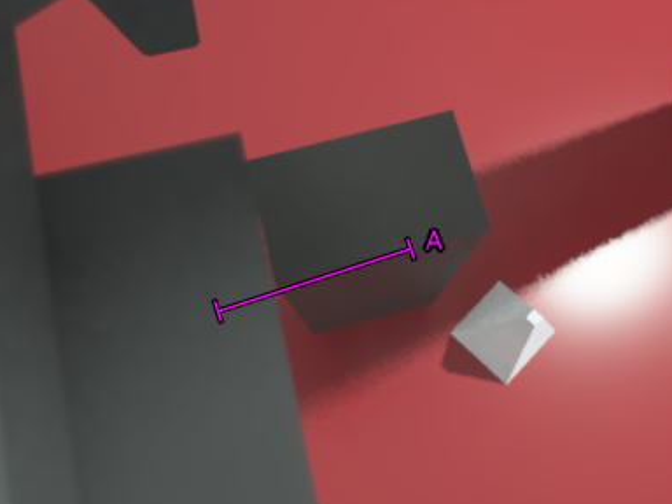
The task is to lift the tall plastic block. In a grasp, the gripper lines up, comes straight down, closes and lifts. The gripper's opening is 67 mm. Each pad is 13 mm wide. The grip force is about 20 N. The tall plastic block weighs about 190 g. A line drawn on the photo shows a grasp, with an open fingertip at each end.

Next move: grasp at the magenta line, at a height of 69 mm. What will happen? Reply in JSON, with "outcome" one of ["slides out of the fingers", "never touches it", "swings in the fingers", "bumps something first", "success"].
{"outcome": "bumps something first"}
